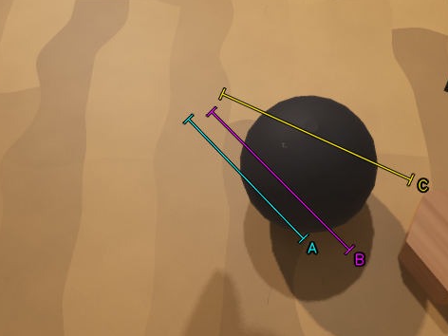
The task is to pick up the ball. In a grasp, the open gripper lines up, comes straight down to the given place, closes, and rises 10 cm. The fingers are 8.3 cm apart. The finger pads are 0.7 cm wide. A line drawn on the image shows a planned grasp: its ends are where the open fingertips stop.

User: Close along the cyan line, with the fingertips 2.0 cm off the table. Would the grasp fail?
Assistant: Yes.
